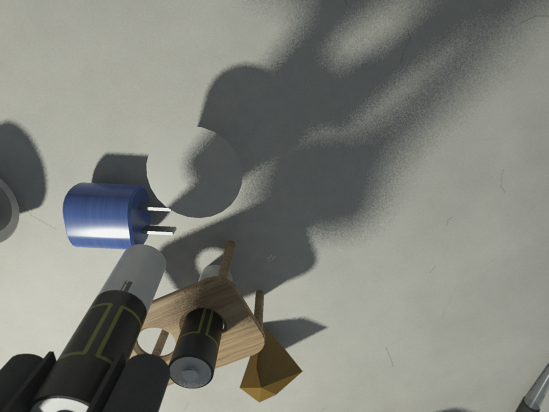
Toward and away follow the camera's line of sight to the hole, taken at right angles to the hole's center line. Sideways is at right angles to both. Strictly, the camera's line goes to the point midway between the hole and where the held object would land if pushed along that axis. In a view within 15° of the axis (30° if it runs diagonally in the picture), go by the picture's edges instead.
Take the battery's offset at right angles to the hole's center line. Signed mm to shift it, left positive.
-21.2 mm
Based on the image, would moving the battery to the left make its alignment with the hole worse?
Yes
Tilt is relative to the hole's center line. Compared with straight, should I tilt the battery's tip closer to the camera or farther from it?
Farther from the camera.
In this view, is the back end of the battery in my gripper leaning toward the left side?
No
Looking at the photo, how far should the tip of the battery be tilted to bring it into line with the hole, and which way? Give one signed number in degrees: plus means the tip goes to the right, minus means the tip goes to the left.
4°
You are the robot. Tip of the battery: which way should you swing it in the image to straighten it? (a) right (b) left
a
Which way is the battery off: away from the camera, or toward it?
toward
